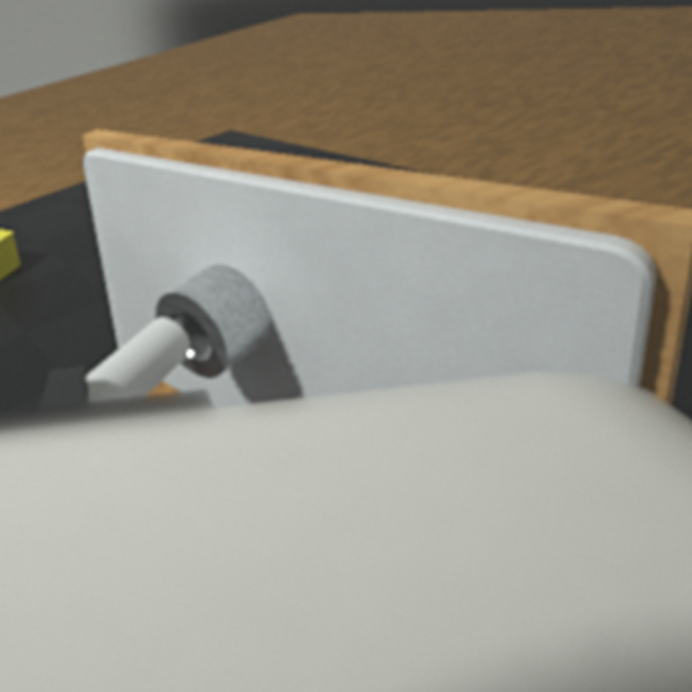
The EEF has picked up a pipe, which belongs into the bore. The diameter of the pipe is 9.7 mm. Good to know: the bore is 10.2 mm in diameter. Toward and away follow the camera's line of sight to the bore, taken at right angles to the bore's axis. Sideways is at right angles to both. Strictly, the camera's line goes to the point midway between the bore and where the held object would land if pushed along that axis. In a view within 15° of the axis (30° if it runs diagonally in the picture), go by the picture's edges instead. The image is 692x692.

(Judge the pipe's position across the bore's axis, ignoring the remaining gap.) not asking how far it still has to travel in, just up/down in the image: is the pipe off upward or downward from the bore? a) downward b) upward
b
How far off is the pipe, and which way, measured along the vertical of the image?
2 mm toward the top
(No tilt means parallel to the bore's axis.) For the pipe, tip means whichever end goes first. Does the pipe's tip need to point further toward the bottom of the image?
Yes
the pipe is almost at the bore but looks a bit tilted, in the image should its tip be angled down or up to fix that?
its tip should be angled down.
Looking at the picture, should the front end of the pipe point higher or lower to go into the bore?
lower
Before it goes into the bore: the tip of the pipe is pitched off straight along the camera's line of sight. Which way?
Away from the lens
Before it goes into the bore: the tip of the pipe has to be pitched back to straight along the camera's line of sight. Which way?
Toward the lens
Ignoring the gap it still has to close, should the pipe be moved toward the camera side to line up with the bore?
No
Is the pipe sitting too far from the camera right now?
No
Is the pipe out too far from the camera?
No
